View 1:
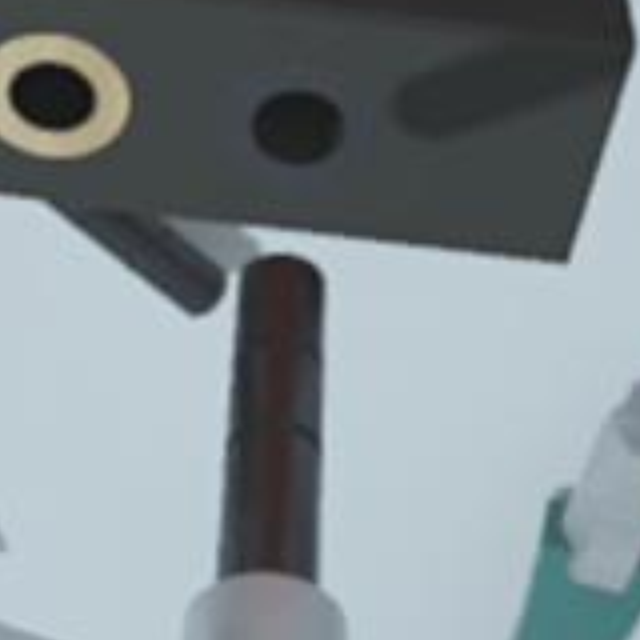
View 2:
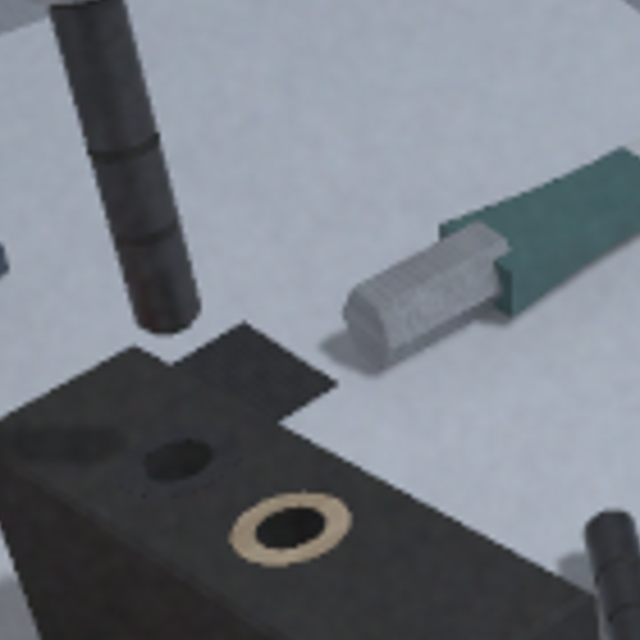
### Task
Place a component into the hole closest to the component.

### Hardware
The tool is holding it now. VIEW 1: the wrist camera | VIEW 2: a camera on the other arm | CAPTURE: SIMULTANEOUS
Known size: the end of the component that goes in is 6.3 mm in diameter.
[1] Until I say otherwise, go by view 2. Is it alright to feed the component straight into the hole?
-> No. Move the component 2.8 mm to the left and 1.1 mm toward the viewer. Then guide it straight in.
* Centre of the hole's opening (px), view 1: (298, 128)
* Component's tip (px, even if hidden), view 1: (282, 276)
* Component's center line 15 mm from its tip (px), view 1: (274, 434)
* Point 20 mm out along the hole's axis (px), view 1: (290, 314)
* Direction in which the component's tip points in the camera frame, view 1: [0.02, -0.66, 0.75]
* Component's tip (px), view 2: (171, 323)
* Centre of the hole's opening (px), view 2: (177, 461)
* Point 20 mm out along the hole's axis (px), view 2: (123, 265)
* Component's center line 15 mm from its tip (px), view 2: (128, 162)
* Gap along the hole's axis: 13.1 mm
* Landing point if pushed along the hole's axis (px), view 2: (204, 448)
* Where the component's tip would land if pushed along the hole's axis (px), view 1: (288, 158)

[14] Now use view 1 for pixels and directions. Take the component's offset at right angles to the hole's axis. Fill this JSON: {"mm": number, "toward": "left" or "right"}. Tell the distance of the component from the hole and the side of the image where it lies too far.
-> {"mm": 0.6, "toward": "left"}

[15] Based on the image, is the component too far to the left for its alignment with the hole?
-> Yes
